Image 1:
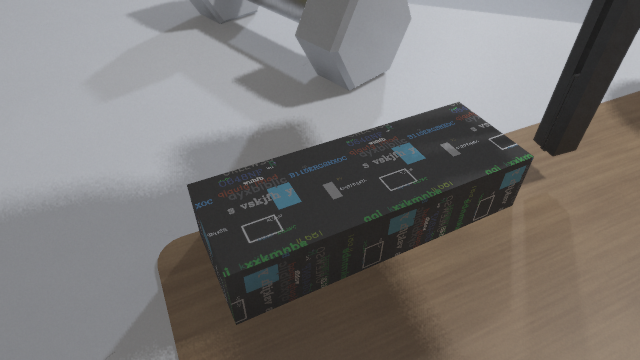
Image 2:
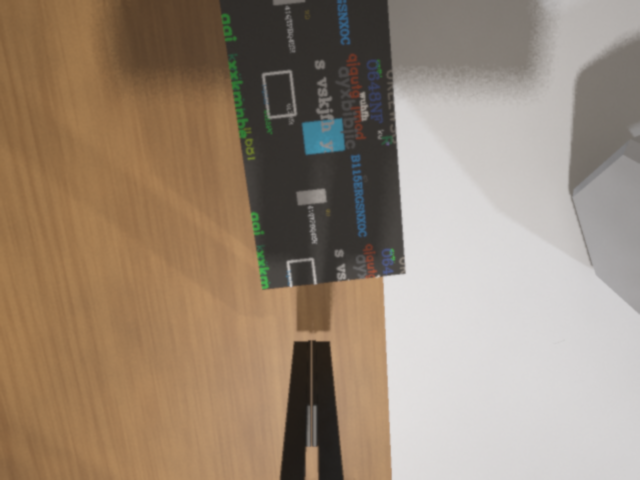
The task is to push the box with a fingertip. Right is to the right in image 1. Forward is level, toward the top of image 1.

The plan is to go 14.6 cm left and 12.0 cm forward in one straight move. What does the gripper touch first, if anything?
The dumbbell
